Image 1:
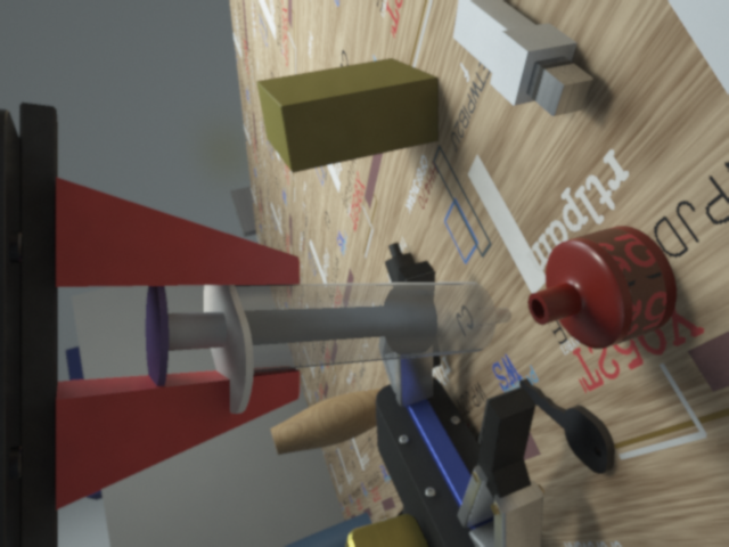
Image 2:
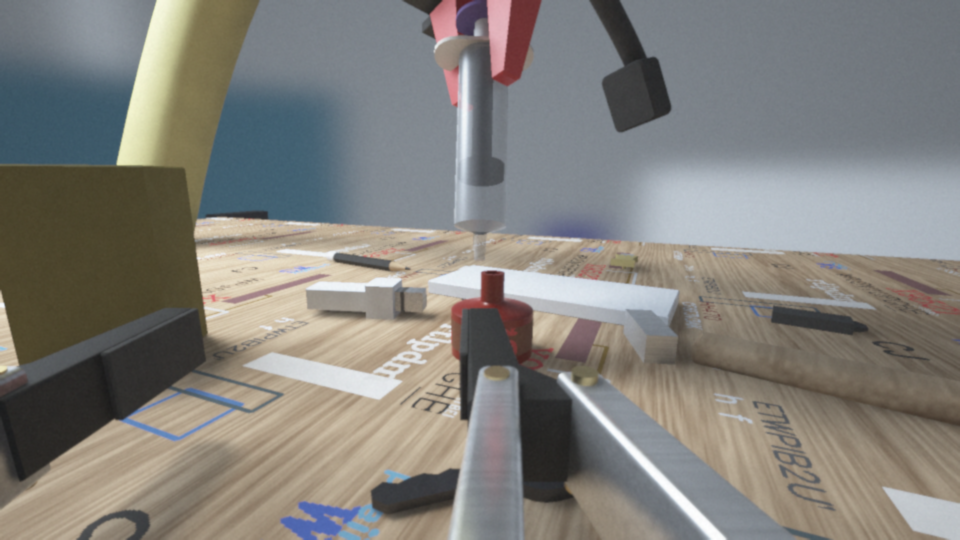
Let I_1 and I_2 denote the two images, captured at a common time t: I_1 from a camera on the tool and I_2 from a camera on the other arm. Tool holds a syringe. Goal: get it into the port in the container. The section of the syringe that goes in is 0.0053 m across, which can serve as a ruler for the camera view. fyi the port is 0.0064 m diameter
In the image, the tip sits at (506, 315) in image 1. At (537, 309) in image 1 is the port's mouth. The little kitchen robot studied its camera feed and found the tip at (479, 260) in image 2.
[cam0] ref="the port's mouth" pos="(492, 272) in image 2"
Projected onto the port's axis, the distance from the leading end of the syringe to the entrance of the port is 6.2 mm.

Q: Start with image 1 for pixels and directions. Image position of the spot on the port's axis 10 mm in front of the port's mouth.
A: (508, 318)
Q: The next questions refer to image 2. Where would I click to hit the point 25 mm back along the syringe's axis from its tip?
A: (480, 198)
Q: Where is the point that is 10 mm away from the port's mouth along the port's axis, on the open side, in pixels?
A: (493, 248)
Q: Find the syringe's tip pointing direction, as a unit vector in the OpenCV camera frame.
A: [-0.02, 0.99, -0.12]
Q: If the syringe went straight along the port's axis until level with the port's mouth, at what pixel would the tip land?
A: (479, 275)
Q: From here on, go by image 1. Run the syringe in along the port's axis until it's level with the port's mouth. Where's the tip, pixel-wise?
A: (523, 309)
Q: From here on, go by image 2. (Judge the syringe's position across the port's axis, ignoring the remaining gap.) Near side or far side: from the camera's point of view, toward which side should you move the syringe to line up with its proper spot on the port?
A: Far side
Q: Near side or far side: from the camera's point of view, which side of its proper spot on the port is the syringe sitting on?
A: Near side
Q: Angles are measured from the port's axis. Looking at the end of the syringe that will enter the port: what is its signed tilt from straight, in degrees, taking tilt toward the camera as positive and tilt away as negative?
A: 20°
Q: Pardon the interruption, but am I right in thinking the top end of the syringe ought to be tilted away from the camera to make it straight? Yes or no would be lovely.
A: No
